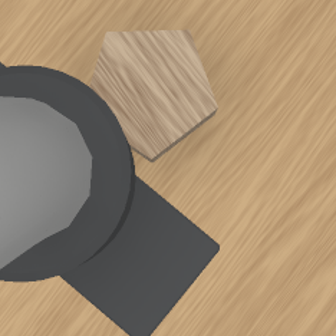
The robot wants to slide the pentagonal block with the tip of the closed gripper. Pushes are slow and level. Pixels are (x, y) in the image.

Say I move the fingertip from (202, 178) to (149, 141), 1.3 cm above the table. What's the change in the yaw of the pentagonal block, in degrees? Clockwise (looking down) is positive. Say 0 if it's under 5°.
30

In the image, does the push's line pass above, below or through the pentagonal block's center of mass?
Below it

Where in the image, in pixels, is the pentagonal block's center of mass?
(149, 92)

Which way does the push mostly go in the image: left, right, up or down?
left
